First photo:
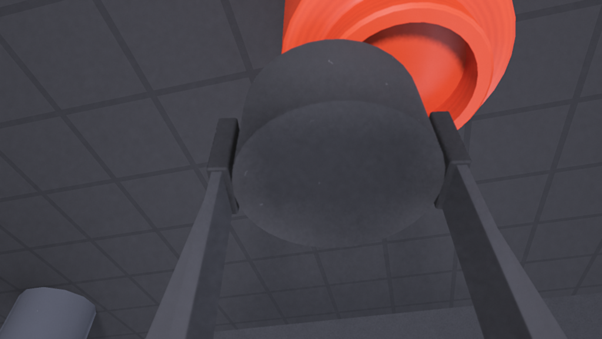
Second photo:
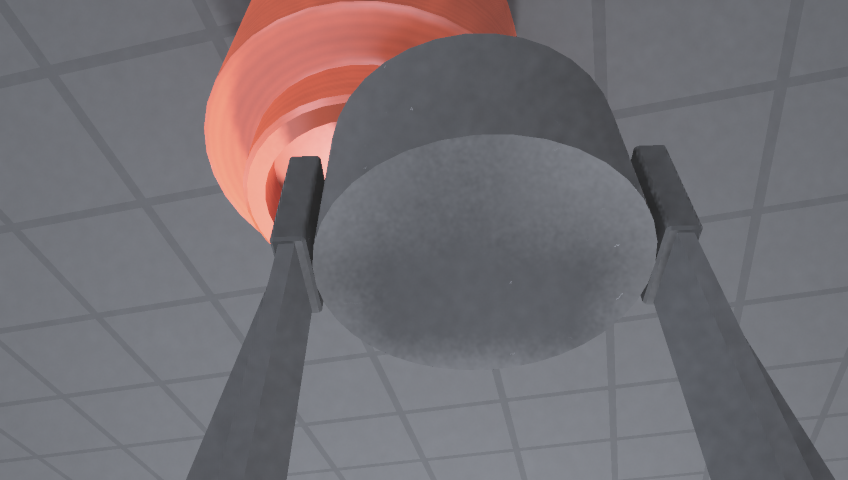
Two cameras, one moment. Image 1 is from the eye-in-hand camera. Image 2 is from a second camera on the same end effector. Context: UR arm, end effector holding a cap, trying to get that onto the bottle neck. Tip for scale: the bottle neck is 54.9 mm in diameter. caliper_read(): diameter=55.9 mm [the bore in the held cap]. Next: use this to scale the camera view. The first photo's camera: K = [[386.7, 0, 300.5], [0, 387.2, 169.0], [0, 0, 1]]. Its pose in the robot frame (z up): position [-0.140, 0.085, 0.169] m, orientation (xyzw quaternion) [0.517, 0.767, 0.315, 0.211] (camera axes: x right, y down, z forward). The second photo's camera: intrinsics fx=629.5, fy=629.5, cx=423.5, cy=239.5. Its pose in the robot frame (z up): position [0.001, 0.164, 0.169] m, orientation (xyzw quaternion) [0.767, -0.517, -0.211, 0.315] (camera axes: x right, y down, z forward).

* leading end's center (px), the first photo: (330, 120)
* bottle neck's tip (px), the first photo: (403, 91)
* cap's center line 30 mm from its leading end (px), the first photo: (337, 186)
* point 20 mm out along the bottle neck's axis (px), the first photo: (416, 132)
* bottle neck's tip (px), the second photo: (369, 205)
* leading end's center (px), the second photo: (472, 165)
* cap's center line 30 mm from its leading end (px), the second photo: (482, 272)
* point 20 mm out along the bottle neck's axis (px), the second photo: (362, 272)
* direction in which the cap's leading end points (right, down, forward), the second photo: [0.00, -0.70, 0.71]
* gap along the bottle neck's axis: 0 mm
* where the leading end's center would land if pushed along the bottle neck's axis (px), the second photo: (472, 164)
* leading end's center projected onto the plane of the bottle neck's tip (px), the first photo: (330, 120)
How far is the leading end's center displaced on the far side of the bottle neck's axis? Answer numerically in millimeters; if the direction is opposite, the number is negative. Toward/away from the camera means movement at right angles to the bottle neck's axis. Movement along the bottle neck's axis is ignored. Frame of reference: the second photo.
-11
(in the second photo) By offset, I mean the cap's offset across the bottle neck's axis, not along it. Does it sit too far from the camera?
No.
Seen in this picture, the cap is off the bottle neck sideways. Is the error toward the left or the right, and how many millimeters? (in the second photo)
Toward the right, 22 mm
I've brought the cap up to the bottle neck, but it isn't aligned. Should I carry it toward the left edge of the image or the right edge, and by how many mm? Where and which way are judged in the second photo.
The left edge, 22 mm
